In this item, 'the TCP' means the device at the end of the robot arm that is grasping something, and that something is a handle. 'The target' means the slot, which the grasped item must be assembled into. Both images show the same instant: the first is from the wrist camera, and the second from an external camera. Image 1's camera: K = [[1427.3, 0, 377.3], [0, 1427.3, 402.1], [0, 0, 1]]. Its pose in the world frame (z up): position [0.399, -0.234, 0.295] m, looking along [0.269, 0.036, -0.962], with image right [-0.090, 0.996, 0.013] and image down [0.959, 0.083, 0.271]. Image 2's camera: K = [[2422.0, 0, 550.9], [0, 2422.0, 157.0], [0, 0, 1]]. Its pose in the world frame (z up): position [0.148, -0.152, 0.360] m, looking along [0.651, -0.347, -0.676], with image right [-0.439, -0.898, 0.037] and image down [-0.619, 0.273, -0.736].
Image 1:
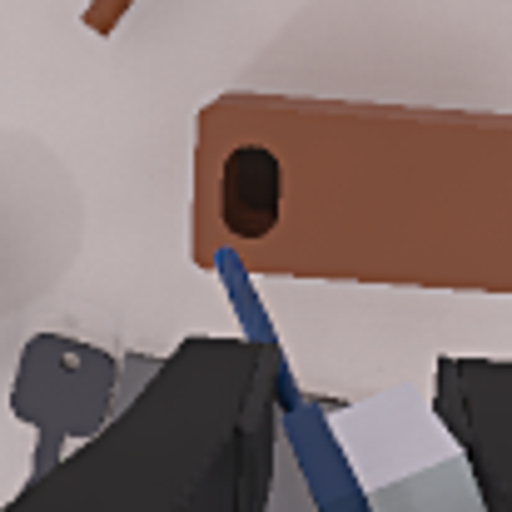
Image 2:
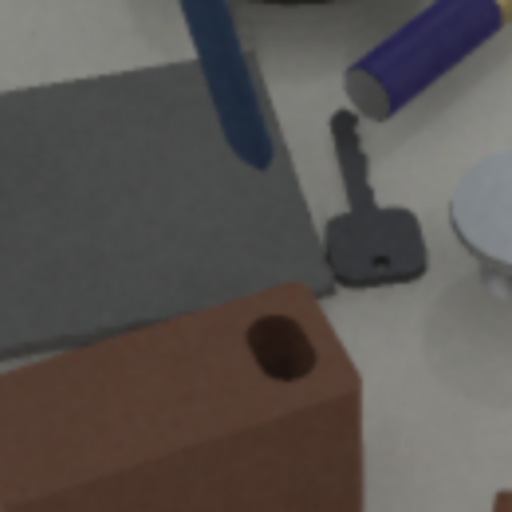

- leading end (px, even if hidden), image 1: (230, 271)
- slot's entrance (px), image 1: (250, 192)
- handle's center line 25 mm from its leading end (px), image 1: (248, 310)
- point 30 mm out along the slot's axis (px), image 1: (237, 216)
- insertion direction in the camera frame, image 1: [-0.01, -0.27, 0.96]
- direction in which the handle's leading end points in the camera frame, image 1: [-0.20, -0.30, 0.93]
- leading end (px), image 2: (255, 161)
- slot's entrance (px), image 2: (281, 347)
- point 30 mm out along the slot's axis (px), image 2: (274, 229)
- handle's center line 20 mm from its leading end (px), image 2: (228, 79)
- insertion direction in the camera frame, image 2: [-0.04, 0.74, 0.68]
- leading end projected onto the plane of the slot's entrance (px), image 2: (265, 321)
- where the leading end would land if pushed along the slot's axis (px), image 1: (249, 231)
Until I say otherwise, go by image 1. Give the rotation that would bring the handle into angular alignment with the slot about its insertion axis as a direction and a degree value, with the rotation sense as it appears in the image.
clockwise 25 deg
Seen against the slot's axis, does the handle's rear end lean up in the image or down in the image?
down
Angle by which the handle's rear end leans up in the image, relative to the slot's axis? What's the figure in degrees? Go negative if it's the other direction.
-2
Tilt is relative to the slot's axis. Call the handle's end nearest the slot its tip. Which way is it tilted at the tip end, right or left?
left
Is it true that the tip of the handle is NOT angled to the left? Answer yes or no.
no
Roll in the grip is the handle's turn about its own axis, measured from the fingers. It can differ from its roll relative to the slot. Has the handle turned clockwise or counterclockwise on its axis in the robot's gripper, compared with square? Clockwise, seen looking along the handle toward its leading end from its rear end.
counterclockwise
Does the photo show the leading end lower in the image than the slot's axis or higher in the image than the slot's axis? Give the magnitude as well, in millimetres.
lower, 7 mm
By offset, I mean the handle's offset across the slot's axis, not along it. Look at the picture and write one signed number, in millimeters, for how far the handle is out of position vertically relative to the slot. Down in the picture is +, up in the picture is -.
+7 mm
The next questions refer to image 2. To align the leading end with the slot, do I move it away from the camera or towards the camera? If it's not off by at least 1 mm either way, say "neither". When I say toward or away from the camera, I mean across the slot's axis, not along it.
towards
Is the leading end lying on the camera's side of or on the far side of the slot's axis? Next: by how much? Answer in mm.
far side, 7 mm
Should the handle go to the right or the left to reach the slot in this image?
The right
